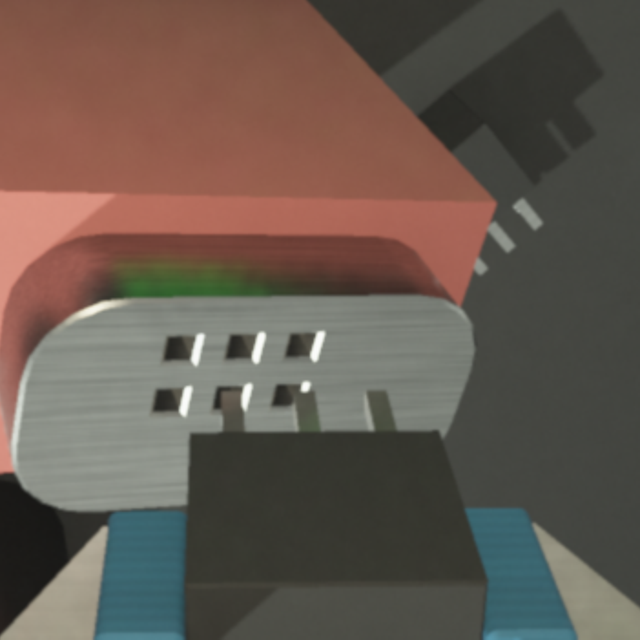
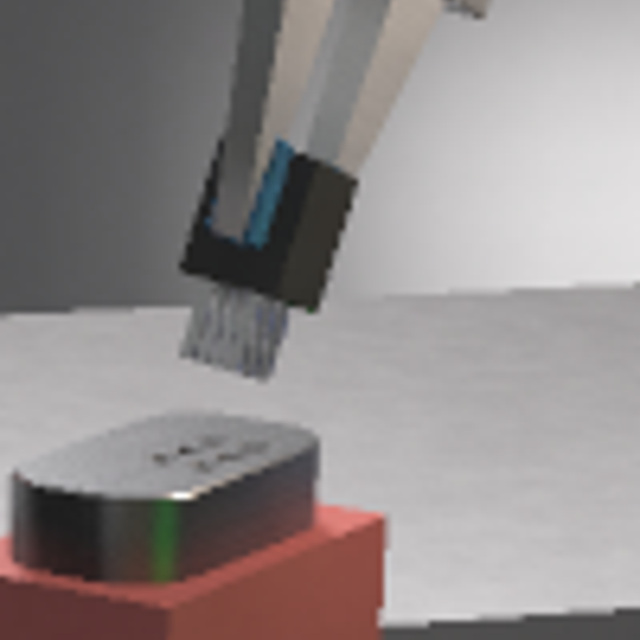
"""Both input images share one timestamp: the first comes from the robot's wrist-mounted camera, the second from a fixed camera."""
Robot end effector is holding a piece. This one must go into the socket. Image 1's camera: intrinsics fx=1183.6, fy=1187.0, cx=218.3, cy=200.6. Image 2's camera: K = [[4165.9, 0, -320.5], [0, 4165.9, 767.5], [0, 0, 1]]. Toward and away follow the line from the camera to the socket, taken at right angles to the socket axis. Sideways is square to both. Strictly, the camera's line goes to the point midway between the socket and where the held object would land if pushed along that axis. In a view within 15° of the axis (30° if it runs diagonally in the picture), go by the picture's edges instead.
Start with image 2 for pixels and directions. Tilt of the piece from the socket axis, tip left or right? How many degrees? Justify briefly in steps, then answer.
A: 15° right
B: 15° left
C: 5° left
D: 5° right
Tip at [224, 369]
30 mm back along its center line: [279, 193]
If it were straight, that would be at [231, 188]
The difference has a component of 49.0 px right
At about 6.21 px/mm, that's 49.0 / 6.21 = 7.9 mm
Its tail end leans asin(7.9 / 30) = 15° that way, so its tip points left
Answer: B

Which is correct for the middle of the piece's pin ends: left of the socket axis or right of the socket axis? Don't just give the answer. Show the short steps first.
Tip at [224, 369], socket at [207, 453]
Gap along the axis ≈ 15.1 mm
Pushed straight in, it lands at [220, 459]
Its miss has a component of 13.5 px right
Scale that way ≈ 6.08 px/mm
Offset = 13.5 / 6.08 = 2.2 mm
Answer: right

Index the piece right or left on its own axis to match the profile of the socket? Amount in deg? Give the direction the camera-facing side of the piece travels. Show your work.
Across its tip, its midline runs from [195, 361] to [253, 378]
Matched to the socket, that would run from [197, 361] to [251, 378]
So it's rolled about 10° right
Answer: left, 10°

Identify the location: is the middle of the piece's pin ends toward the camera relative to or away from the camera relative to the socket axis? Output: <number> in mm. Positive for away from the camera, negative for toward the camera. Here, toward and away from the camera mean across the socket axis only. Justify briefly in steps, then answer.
Image 2: tip at [224, 369], socket at [207, 453]
Image 1: tip at [303, 430], socket at [236, 374]
Let g be the gap along the axis, d the offset away from image 2's camera, and s the offset to the right in image 2
s ≈ 2.2 mm
In image 2 it looks 13.7 mm out along the axis: 0.97 g + 0.24 d = 13.7
In image 1 it looks 4.0 mm across the axis (right is positive): -1.0 d + 0.03 s = 4.0
Solving: g = 15.1 mm, d = -3.9 mm
Answer: -3.9

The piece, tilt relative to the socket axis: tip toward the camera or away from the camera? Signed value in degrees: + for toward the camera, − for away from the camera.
+13
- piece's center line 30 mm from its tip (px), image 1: [327, 614]
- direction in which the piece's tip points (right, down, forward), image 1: [0.00, -0.37, 0.93]
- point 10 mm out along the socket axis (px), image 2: [209, 394]
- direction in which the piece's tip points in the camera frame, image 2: [-0.29, 0.95, 0.13]
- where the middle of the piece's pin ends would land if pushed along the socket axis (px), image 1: [260, 349]

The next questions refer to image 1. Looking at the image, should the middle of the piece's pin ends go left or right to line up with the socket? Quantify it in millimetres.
left, 4.0 mm
